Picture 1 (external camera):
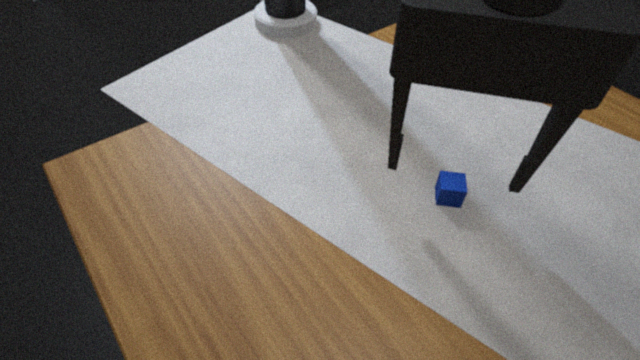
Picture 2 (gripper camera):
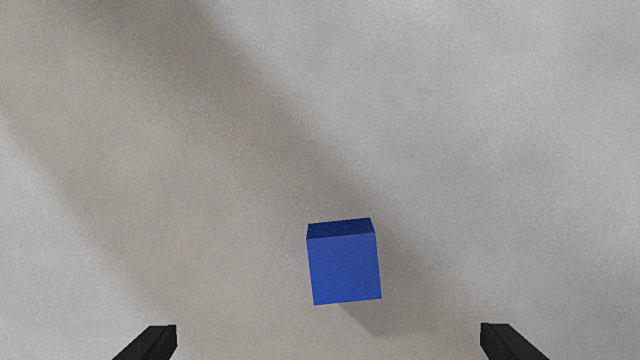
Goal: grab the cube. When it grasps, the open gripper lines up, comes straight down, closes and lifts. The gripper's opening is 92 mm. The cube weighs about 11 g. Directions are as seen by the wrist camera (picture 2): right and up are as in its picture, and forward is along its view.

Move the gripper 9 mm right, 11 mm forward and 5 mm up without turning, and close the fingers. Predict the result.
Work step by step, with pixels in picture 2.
Open fingertips: [212, 311] and [497, 309]
Their height above the table: 29 mm
Way in: clear.
Between the pads: nothing. They close 6 mm short of it.
Answer: The fingers miss it, and close on air.

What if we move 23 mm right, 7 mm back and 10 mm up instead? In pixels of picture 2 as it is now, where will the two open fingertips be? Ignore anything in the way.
[250, 308] and [565, 306]

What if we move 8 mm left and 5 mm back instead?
[145, 339] and [456, 337]

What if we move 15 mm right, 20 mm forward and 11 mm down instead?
[234, 350] and [505, 348]

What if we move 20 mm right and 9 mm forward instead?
[245, 327] and [533, 325]

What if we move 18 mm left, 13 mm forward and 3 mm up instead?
[131, 314] and [412, 313]
